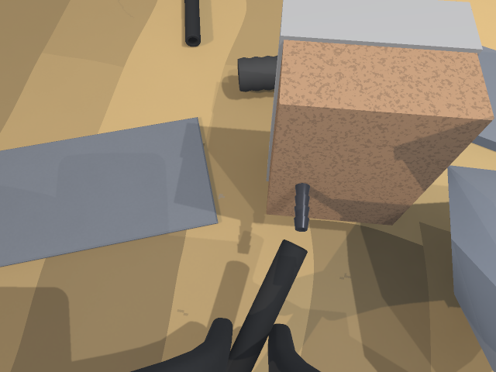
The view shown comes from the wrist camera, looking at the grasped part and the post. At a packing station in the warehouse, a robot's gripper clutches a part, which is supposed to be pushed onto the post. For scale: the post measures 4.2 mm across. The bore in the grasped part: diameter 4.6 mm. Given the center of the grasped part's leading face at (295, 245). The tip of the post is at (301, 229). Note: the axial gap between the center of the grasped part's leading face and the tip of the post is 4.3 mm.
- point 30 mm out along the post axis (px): (297, 352)
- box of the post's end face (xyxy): [295, 227, 307, 231]
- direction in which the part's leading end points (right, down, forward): [0.43, -0.90, 0.03]
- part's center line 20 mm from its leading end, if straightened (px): (292, 325)
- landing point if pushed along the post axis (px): (296, 229)
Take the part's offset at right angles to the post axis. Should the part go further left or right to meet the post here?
right
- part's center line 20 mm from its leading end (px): (262, 314)
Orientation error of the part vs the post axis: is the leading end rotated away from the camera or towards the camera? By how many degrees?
22.5 degrees towards
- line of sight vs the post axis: 68.8 degrees
